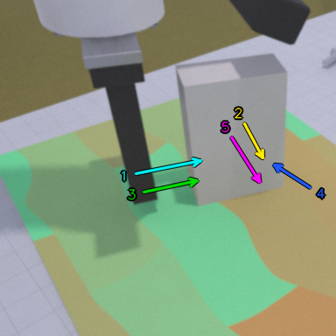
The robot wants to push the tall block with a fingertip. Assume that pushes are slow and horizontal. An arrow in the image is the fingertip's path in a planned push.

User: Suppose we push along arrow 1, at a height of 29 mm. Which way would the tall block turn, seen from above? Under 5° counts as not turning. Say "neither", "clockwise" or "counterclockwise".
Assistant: neither
